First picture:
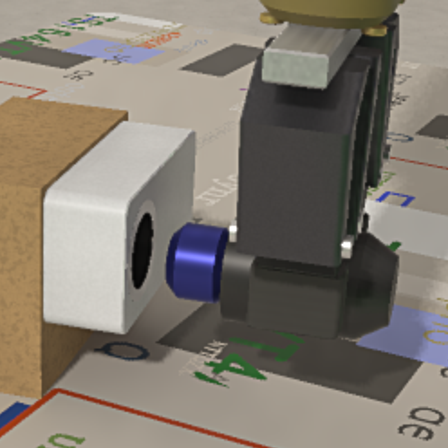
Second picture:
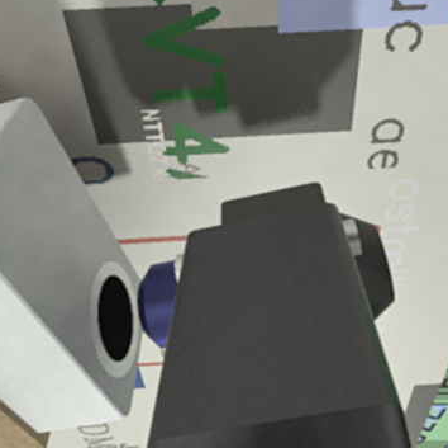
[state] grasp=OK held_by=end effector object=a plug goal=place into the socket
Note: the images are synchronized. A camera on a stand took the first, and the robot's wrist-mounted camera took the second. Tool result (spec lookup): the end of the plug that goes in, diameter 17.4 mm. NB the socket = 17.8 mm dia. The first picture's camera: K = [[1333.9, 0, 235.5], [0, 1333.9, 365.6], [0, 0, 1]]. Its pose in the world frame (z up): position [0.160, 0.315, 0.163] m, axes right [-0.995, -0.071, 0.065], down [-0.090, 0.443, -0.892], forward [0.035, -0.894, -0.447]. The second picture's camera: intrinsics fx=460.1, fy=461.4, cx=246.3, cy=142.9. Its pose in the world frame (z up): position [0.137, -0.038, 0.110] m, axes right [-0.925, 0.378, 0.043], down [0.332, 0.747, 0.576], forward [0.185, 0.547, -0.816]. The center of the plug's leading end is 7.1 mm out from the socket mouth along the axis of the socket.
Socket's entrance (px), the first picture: (142, 250)
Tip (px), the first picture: (172, 258)
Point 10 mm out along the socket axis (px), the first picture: (184, 257)
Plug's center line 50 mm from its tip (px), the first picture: (391, 290)
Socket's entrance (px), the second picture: (116, 316)
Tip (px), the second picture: (148, 307)
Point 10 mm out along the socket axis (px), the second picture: (160, 308)
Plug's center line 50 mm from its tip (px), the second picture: (380, 262)
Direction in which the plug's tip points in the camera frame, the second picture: [-0.97, 0.22, 0.10]
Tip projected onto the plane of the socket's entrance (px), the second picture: (117, 313)
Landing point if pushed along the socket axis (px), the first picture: (142, 254)
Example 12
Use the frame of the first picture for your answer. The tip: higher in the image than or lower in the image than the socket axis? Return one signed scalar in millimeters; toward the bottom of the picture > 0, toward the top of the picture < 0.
0.8
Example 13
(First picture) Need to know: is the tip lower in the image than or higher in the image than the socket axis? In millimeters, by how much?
Lower, 0.8 mm
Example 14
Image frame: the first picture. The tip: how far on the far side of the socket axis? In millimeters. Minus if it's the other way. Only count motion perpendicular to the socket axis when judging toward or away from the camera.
0.4
